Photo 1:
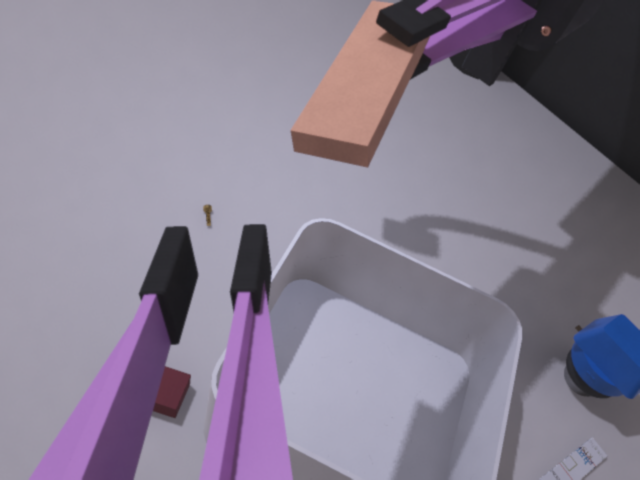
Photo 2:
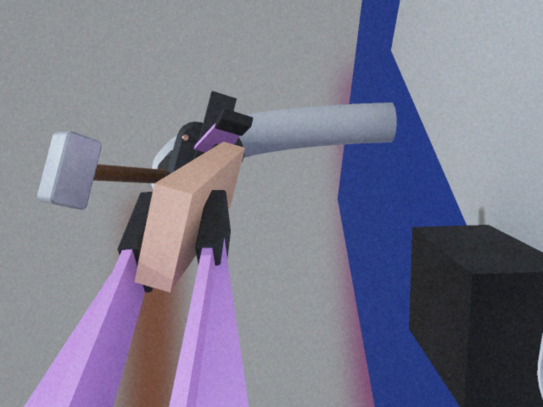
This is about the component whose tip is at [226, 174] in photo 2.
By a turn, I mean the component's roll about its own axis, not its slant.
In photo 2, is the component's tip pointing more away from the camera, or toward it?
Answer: away
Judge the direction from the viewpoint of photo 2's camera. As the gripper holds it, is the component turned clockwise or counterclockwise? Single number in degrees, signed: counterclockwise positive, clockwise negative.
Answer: -17
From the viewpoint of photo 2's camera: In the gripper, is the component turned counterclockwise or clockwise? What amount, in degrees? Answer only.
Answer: 17 degrees clockwise
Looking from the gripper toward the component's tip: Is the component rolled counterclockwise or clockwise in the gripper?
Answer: clockwise
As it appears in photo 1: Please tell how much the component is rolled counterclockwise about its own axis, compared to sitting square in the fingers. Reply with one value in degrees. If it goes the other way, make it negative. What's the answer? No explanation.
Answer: 17
